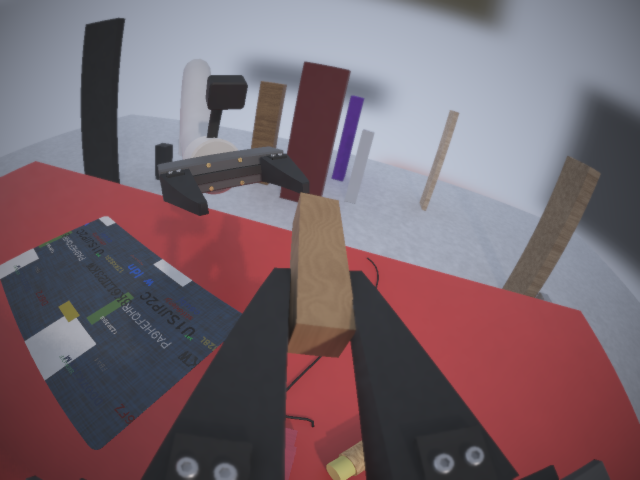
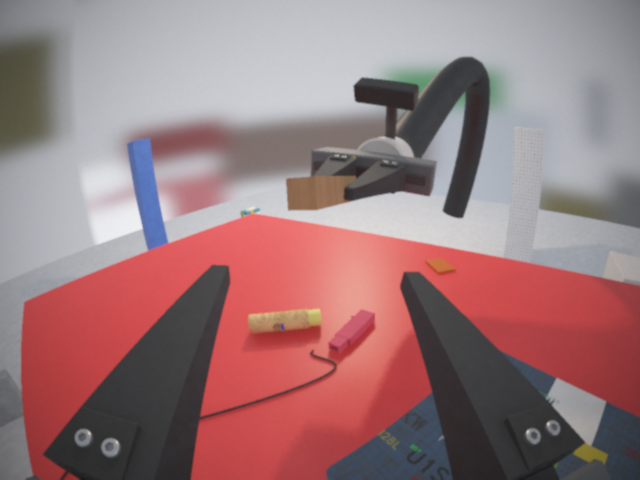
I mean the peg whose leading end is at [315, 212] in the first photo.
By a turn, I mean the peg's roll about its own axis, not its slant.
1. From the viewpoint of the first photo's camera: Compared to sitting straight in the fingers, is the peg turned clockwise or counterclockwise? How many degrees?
Clockwise, 10.3 degrees

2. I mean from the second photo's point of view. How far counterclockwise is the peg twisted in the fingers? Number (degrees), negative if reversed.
10.3

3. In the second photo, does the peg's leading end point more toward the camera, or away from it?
Toward

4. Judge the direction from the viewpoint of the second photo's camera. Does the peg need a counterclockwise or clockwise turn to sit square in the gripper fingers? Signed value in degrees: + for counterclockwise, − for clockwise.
-10.3

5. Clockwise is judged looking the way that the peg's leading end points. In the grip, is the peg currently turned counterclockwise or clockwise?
Clockwise
